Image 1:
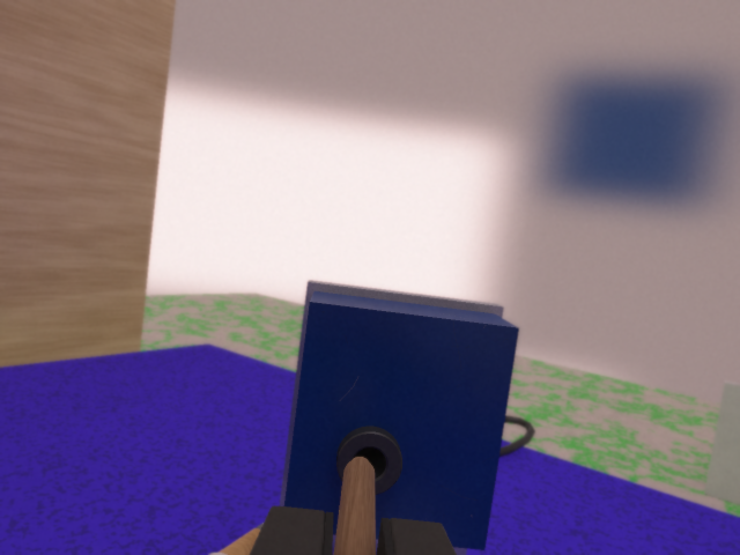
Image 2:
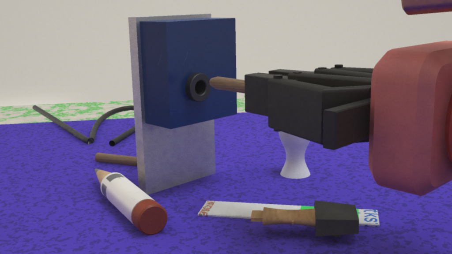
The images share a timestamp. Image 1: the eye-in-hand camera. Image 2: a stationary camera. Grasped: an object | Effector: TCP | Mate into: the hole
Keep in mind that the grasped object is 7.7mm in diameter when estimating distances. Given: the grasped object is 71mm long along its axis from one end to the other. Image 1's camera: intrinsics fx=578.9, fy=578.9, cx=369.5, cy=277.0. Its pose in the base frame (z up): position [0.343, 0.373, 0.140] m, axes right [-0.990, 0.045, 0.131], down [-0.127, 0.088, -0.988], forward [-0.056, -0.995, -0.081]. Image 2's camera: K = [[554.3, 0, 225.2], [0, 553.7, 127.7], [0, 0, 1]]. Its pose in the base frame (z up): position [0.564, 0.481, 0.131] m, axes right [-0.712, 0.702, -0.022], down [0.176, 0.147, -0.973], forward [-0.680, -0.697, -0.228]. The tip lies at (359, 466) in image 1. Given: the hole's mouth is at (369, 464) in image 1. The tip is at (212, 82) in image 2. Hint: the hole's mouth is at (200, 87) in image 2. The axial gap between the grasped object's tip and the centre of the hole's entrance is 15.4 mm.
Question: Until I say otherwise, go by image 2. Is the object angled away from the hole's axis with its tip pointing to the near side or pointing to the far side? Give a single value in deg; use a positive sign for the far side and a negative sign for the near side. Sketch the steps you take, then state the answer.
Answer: Tip at (212, 82)
20 mm back along its center line: (234, 85)
If it were straight, that would be at (235, 85)
The difference has a component of 1.2 px to the near side
At about 1.17 px/mm, that's 1.2 / 1.17 = 1.0 mm
Its back end leans asin(1.0 / 20) = 3° that way, so its tip points to the far side
Answer: 3

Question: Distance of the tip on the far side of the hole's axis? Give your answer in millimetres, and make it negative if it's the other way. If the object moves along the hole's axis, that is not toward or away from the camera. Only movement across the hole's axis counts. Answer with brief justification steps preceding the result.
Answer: Image 2: tip at (212, 82), hole at (200, 87)
Image 1: tip at (359, 466), hole at (369, 464)
Let g be the gap along the axis, d the offset away from image 2's camera, and s the offset downward in image 2
s ≈ -4.5 mm
In image 2 it looks 6.6 mm out along the axis: 0.68 g + 0.74 d + 0.01 s = 6.6
In image 1 it looks -2.6 mm across the axis (right is positive): 0.9 d - 0.44 s = -2.6
Solving: g = 15.3 mm, d = -5.1 mm
Answer: -5.1
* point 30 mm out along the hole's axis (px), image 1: (375, 518)
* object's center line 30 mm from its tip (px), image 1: (356, 526)
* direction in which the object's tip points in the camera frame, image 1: [0.01, -0.08, 1.00]
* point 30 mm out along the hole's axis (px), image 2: (233, 92)
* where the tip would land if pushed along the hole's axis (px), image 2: (196, 80)
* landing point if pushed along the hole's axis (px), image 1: (358, 443)

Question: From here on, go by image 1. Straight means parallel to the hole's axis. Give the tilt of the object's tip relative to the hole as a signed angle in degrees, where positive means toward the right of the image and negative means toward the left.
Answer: +3°

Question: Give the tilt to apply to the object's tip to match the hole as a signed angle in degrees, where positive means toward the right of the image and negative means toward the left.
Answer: -3°
